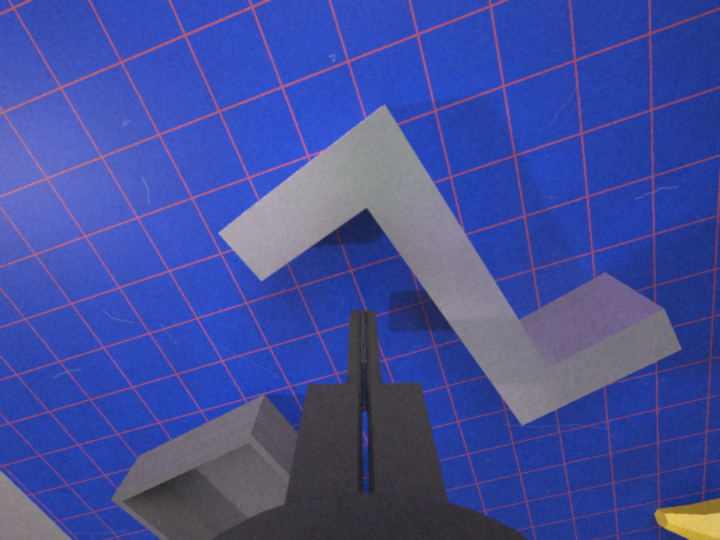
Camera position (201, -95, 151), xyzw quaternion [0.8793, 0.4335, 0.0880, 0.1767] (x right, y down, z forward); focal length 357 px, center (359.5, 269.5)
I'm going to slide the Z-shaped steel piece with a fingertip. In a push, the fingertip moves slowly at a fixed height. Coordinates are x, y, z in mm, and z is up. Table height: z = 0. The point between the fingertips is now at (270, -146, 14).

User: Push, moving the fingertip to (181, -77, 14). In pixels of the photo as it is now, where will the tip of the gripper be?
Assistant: (367, 30)

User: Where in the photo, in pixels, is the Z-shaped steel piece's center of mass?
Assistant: (454, 276)

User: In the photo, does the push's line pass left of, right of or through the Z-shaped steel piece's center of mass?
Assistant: Left of it

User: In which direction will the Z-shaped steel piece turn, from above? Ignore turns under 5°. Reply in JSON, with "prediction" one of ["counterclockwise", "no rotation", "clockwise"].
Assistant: {"prediction": "clockwise"}

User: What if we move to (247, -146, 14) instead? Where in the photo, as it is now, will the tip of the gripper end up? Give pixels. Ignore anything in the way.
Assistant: (330, 293)
